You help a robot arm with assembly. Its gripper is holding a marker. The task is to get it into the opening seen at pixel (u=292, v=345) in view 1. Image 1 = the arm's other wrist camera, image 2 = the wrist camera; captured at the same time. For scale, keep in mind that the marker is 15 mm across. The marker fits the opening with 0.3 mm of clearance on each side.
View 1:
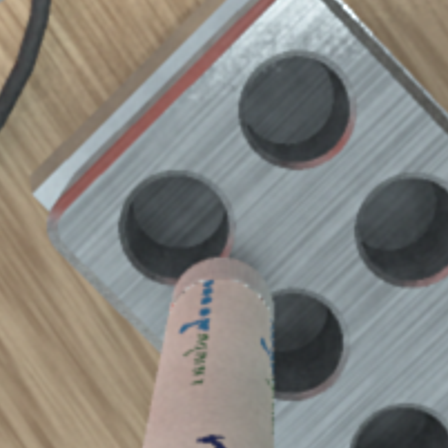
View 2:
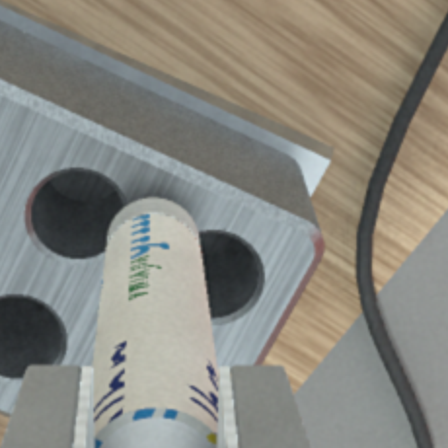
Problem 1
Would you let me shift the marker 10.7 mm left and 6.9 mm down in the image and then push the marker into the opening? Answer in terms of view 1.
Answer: Not yet. That move goes the wrong way. Swing the marker's tail end 3° right and 6° up in the image, pivoting on its leading end. Move the marker 10.7 mm right and 6.9 mm down in the image. Then push it straight in.
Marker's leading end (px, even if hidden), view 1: (222, 304)
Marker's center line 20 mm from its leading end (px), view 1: (218, 349)
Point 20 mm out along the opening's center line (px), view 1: (301, 377)
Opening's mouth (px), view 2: (77, 217)
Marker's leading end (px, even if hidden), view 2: (153, 241)
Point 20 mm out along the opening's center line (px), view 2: (70, 265)
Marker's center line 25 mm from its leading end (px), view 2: (153, 286)
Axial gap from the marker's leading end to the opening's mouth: 3.2 mm
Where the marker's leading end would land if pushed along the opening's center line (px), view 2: (153, 233)
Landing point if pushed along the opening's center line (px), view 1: (221, 300)
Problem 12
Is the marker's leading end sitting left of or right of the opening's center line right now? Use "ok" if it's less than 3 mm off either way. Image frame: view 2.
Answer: Right
